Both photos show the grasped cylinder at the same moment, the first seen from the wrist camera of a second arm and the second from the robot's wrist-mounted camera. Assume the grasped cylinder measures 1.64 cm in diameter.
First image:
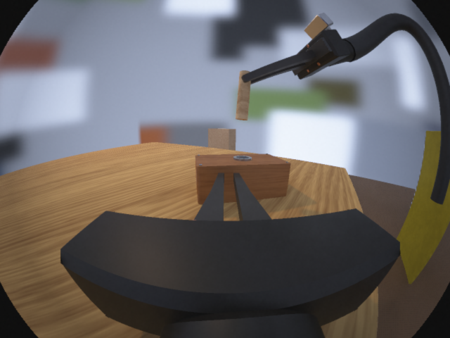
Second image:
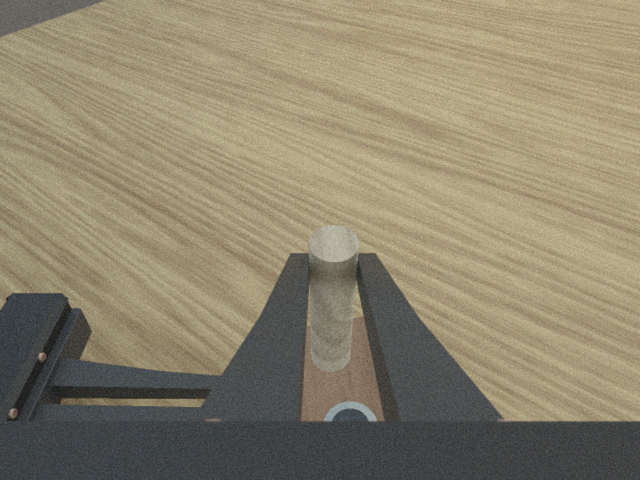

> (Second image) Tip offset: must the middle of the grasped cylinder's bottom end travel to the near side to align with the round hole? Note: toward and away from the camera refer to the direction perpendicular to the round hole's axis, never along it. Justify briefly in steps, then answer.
The second image: bottom at [330, 354], round hole at [350, 426]
The first image: bottom at [241, 119], round hole at [242, 157]
Let g be the gap along the axis, d the offset away from the second image's camera, and s the offset to the right in the second image
s ≈ -7.6 mm
In the second image it looks 28.6 mm out along the axis: 0.47 g + 0.88 d + 0.03 s = 28.6
In the first image it looks 51.0 mm out along the axis: 0.98 g - 0.03 d + 0.19 s = 51.0
Solving: g = 53.6 mm, d = 4.1 mm
So: yes
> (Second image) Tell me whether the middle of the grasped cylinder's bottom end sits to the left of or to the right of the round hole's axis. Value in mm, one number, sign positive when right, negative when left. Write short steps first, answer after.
Bottom at [330, 354], round hole at [350, 426]
Gap along the axis ≈ 53.5 mm
Pushed straight in, it lands at [334, 418]
Its miss has a component of 15.7 px left
Scale that way ≈ 2.06 px/mm
Offset = 15.7 / 2.06 = 7.6 mm
So: -7.6
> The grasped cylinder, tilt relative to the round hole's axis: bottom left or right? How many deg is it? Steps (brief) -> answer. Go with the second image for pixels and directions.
Bottom at [330, 354]
50 mm back along its center line: [332, 279]
If it were straight, that would be at [325, 271]
The difference has a component of 6.7 px right
At about 2.82 px/mm, that's 6.7 / 2.82 = 2.4 mm
Its top leans asin(2.4 / 50) = 3° that way, so its bottom points left
So: left, 3°
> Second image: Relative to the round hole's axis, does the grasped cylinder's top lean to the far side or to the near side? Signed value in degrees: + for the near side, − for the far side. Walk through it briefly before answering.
If it were straight, the grasped cylinder would be seen about 35° from end-on
It's seen about 31° from end-on
Its top leans 35 - 31 = 4° to the near side, so its bottom points to the far side
So: 4
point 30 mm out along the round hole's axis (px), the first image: [243, 136]
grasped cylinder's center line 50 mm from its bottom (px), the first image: [244, 84]
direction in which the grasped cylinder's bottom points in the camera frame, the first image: [-0.09, 0.97, 0.22]
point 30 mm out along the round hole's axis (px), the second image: [349, 392]
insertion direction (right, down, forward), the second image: [0.05, 0.74, 0.67]
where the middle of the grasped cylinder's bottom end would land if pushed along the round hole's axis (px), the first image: [240, 158]
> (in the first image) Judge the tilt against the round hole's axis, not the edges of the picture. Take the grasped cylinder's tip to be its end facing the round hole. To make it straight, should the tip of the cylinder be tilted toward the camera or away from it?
The tip should be tilted 3° away from the camera.
